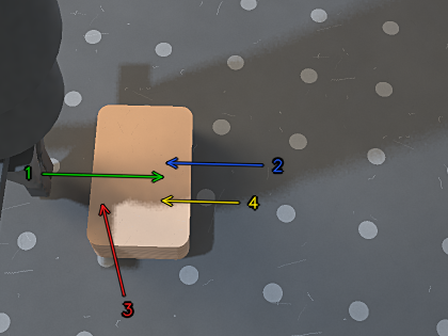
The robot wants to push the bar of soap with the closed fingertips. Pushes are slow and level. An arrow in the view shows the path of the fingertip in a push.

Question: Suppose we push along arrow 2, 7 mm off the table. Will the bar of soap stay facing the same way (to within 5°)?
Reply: No

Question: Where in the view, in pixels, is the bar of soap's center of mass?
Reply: [143, 181]

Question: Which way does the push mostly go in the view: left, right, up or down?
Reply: left
